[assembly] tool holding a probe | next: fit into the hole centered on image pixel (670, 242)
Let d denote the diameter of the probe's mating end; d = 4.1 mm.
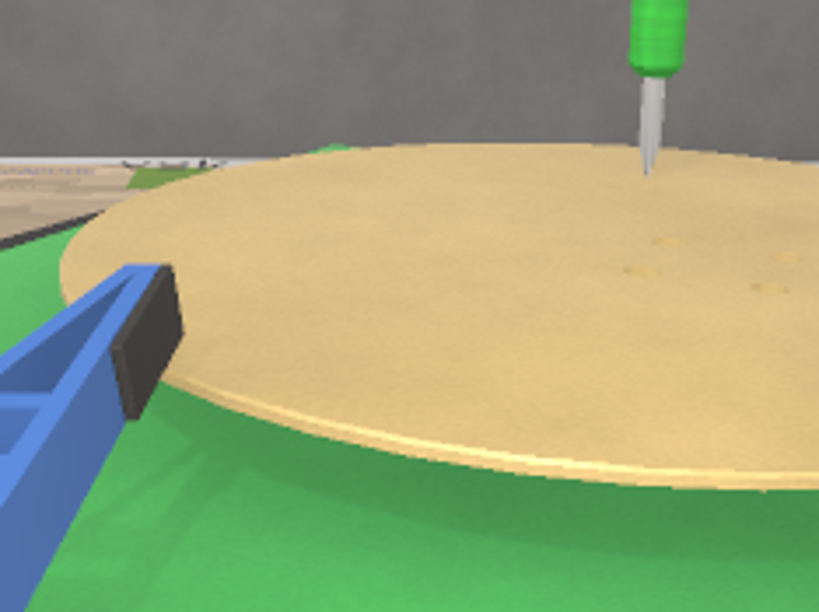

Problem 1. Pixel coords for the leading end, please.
(646, 176)
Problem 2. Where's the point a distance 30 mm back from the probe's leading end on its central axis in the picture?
(659, 14)
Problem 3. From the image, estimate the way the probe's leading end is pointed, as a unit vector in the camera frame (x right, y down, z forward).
[-0.05, 0.95, 0.32]
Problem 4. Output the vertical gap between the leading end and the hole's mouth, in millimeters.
0.6 mm
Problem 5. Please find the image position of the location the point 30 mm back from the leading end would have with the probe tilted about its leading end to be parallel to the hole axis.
(659, 14)
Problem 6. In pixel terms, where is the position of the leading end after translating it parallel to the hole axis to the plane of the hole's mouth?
(646, 179)
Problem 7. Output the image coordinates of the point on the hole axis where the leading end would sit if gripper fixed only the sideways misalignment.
(670, 238)
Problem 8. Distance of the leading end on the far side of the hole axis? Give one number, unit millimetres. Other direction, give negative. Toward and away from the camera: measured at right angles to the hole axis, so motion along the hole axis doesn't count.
46.7
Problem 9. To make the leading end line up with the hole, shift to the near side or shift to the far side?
Near side
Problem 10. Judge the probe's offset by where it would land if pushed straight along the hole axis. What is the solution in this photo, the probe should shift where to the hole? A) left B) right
B
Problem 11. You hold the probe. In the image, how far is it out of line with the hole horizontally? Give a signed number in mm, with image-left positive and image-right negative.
+4.8 mm
